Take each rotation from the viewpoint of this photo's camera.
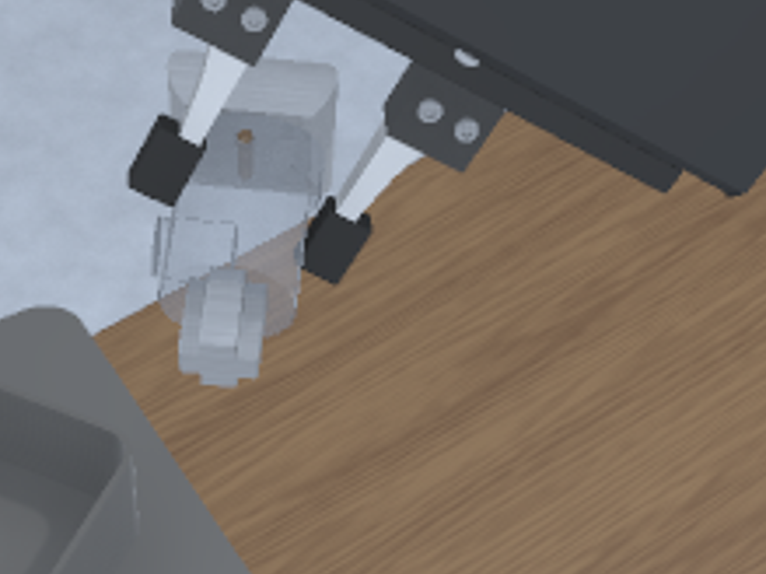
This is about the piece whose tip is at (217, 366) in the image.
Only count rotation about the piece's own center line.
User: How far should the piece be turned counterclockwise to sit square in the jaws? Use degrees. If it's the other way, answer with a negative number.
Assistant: -25.9
